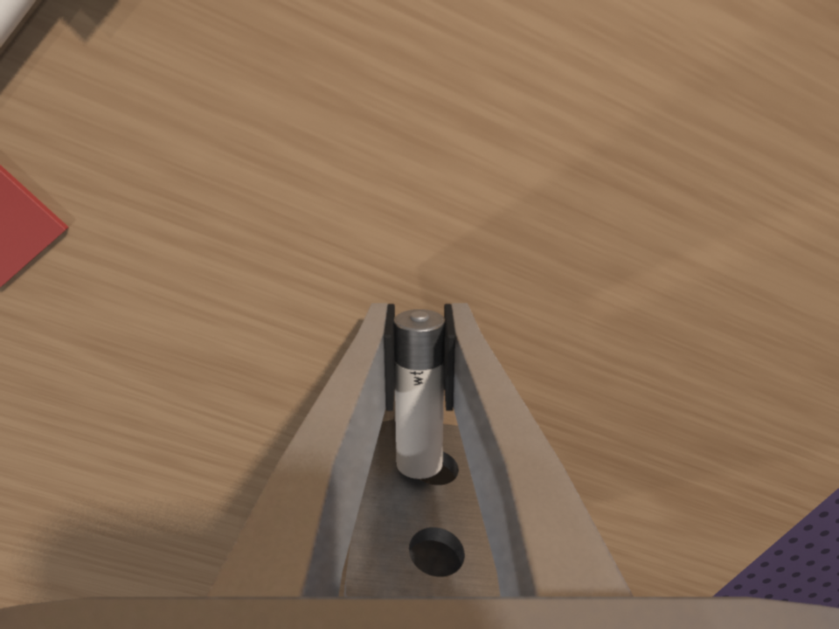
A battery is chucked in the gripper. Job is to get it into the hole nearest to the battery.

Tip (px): [419, 463]
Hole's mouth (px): [434, 466]
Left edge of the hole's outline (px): [411, 461]
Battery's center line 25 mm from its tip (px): [419, 395]
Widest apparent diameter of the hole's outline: 48 px
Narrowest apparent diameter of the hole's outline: 35 px
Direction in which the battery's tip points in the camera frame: [0.00, 0.91, 0.41]
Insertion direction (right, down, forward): [-0.14, 0.85, 0.50]
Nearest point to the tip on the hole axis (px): [435, 463]
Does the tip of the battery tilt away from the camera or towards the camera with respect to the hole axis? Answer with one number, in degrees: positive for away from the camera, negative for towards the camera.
-5
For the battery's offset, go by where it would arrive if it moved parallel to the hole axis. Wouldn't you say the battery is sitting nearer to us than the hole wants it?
Yes
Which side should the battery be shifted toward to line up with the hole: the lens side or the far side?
the far side
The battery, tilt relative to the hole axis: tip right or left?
Right
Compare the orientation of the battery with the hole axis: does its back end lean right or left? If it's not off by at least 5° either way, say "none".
Left
